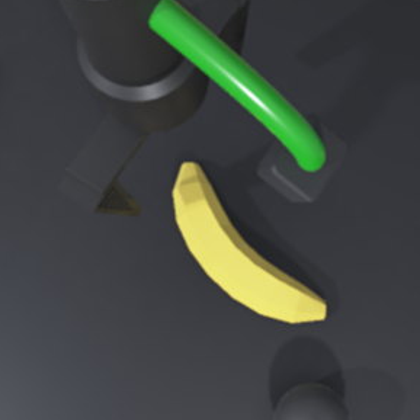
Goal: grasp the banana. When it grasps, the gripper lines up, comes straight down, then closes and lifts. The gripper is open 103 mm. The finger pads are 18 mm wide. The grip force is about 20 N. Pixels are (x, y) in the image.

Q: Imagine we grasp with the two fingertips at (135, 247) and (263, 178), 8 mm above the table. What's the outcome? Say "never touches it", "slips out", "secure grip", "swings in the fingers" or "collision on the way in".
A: secure grip
